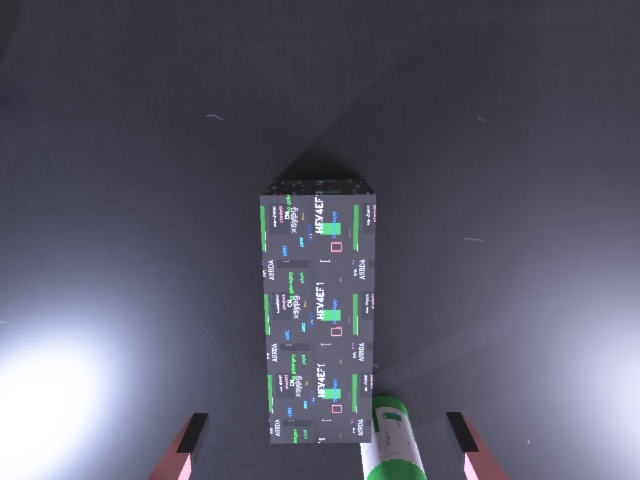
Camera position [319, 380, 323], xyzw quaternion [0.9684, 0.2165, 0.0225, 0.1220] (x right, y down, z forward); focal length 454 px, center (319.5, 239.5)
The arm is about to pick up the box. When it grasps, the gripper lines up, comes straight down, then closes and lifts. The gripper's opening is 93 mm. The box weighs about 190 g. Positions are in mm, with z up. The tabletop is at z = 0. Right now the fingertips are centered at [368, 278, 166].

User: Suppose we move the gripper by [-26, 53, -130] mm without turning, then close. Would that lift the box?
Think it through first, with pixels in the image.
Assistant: Open fingertips: [251, 212] and [396, 211]
Their height above the table: 37 mm
Way in: clear.
The fingers overlap it by 36 mm from their tips.
Width at the pads: 64 mm
Once gripped, the pads press on it head-on.
Weight: about 190 g
Center of mass: [320, 304], 64 mm horizontally from the middle of where it's gripped
The pads can hold that.
Answer: Yes.

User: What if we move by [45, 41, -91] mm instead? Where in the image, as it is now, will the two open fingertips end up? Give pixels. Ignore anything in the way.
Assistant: [345, 294] and [506, 293]

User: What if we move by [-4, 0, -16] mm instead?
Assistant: [210, 392] and [427, 391]

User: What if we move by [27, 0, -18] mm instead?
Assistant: [276, 417] and [488, 416]

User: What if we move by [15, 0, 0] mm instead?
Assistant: [245, 434] and [478, 433]

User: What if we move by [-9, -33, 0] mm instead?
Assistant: [159, 474] and [386, 474]

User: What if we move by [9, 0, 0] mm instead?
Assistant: [231, 428] and [465, 428]

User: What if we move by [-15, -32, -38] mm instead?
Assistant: [177, 410] and [366, 409]
